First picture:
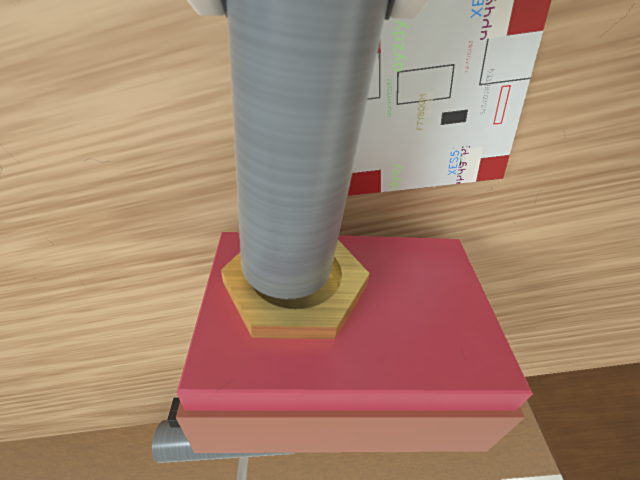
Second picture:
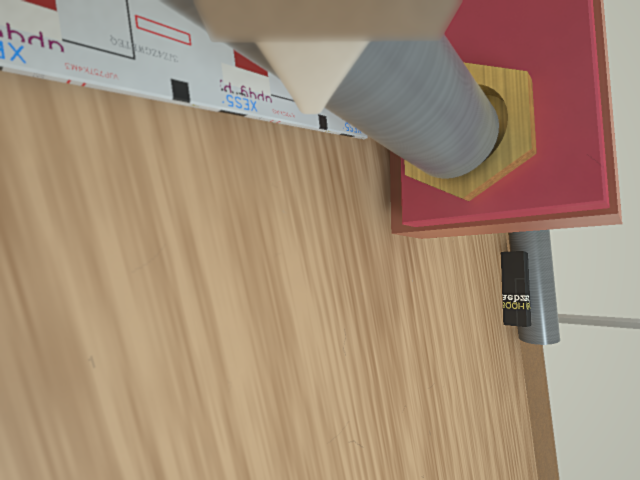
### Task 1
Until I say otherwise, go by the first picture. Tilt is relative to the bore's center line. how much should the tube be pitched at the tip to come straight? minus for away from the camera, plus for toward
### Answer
+2°

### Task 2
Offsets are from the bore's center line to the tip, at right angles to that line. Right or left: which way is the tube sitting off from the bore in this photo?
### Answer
left

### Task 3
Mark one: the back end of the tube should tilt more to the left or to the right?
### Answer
left

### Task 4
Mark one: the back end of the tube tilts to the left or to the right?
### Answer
right

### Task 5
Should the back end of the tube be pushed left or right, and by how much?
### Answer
Left, 3°

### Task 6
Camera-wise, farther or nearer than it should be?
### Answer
Farther

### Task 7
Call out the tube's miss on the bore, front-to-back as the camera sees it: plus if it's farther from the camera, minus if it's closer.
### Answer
+2.2 mm
